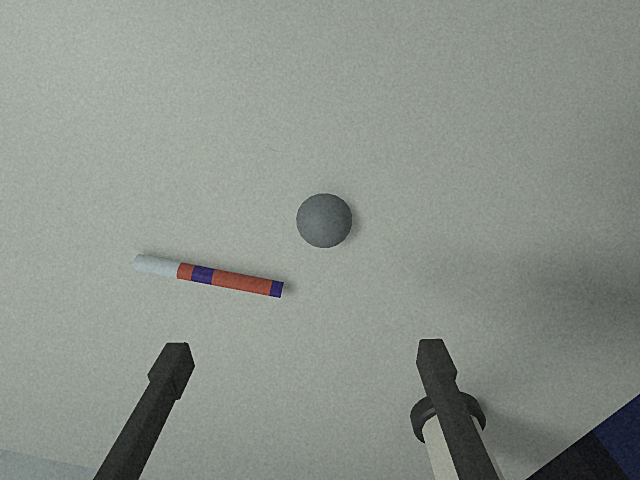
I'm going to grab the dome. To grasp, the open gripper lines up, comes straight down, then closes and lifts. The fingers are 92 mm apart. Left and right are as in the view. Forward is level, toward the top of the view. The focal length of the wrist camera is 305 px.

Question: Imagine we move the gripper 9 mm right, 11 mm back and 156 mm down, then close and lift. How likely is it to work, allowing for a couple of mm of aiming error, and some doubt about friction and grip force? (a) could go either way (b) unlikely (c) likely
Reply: a

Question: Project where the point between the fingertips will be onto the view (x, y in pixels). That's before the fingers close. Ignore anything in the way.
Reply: (324, 223)

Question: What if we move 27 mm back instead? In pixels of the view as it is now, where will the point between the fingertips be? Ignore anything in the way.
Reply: (305, 397)

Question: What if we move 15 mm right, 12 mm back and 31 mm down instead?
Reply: (337, 324)

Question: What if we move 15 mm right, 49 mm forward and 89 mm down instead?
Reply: (335, 177)

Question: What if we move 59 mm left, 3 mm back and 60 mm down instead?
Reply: (210, 276)
